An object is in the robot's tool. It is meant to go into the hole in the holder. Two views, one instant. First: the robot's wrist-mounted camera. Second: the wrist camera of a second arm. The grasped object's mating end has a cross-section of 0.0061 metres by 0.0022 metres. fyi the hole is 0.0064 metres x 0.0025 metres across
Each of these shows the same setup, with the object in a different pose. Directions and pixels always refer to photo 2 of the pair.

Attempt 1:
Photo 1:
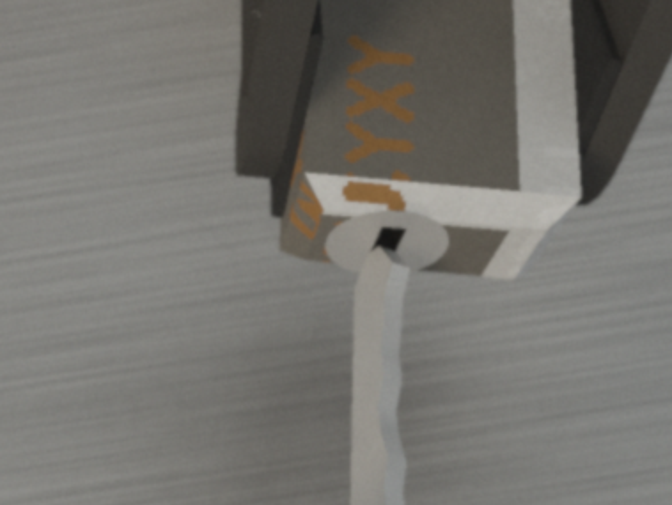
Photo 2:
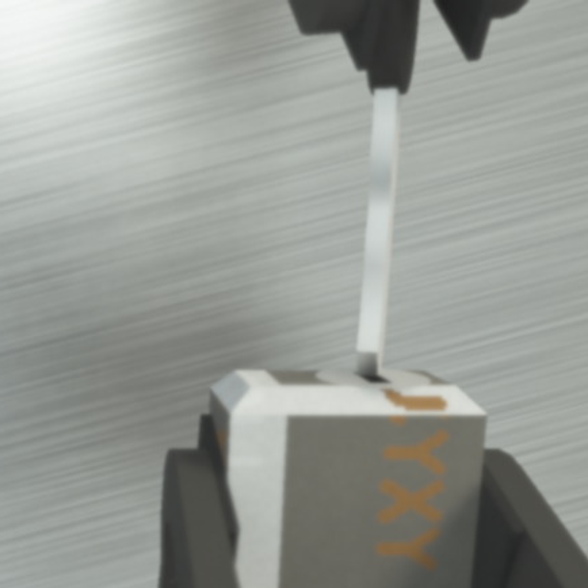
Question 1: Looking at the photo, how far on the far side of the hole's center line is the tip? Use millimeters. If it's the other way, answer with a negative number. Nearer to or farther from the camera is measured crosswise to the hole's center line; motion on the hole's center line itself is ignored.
1.4
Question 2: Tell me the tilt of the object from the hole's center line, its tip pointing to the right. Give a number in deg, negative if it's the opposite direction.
0
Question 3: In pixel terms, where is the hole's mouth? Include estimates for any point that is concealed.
(372, 377)

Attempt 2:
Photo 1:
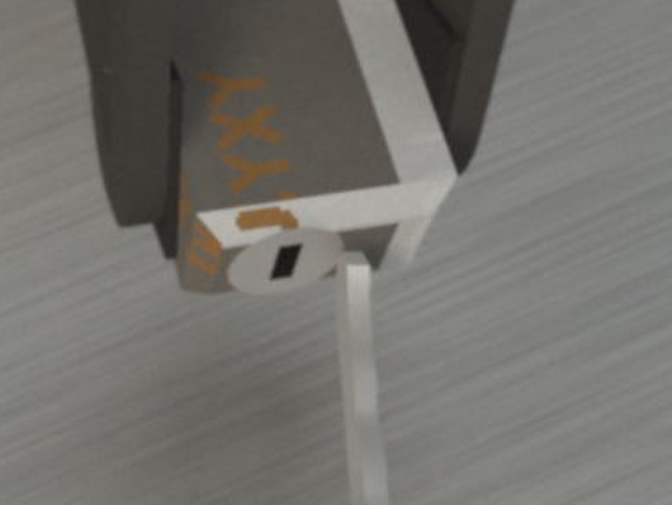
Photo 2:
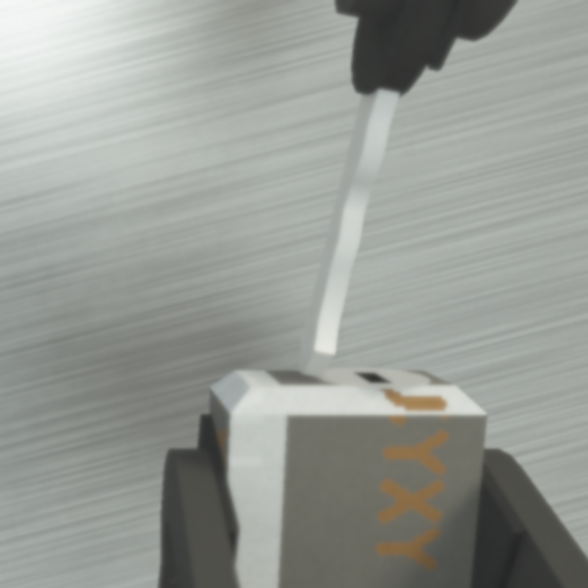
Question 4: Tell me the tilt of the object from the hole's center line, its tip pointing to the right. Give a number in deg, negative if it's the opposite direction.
-10
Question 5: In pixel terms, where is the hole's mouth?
(372, 377)

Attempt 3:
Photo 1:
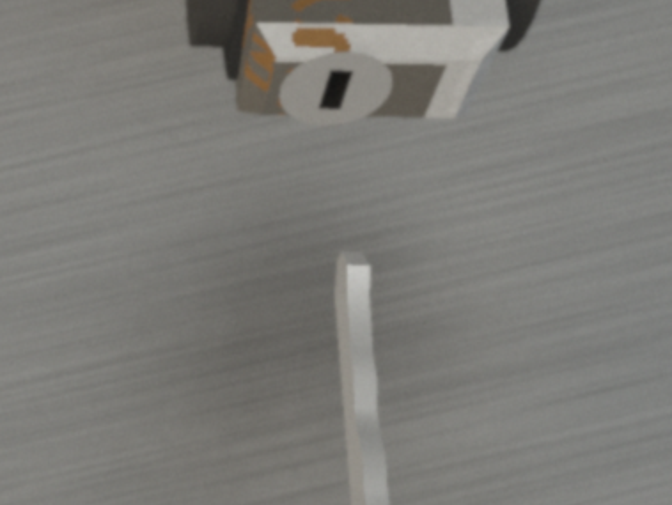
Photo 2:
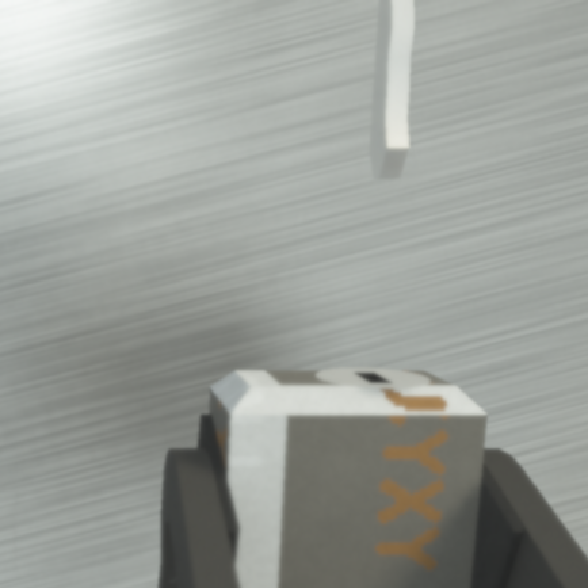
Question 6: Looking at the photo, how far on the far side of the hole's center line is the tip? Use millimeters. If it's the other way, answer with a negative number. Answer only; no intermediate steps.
0.0
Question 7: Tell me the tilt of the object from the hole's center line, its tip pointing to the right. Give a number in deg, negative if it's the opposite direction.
0
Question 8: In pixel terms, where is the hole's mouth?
(372, 377)

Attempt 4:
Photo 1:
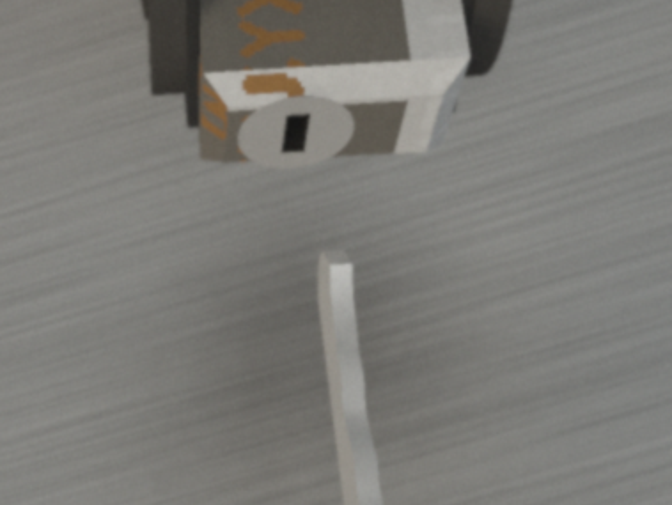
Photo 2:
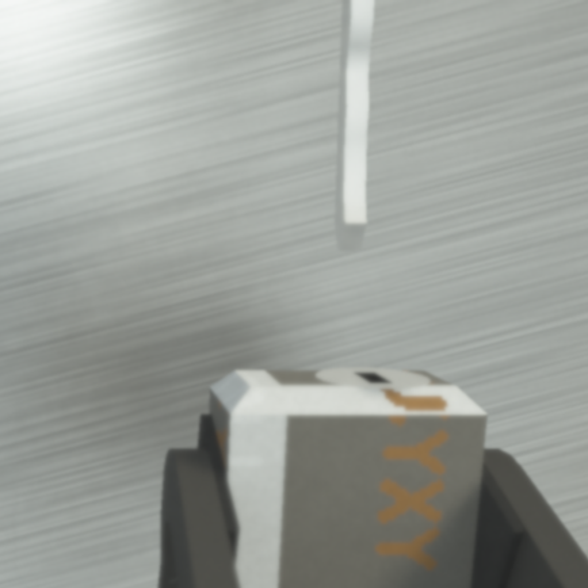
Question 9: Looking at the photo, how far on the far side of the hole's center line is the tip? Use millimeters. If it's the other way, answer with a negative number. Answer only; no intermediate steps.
1.3
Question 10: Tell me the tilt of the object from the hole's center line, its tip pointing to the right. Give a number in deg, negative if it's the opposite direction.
2
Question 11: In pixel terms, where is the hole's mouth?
(372, 377)

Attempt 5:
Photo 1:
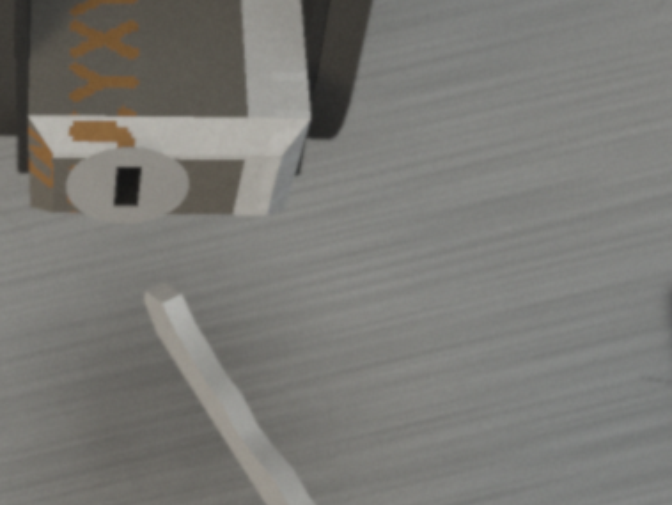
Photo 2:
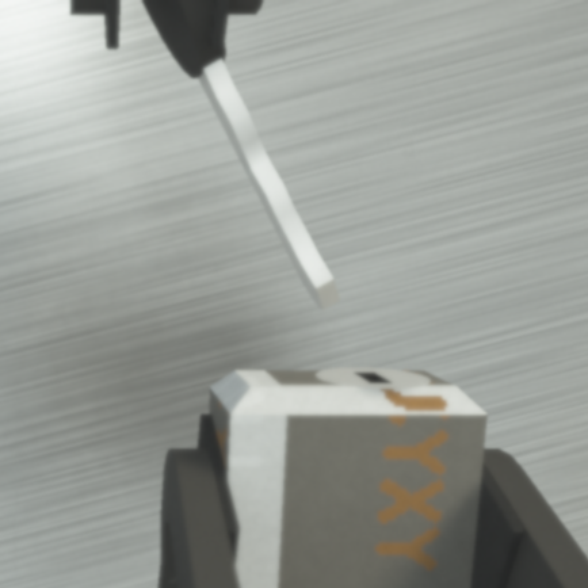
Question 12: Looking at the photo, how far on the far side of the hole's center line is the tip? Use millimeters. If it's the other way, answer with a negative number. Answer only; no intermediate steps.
6.4
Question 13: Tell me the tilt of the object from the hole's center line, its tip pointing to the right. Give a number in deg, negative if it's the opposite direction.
29
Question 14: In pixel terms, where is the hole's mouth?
(372, 377)
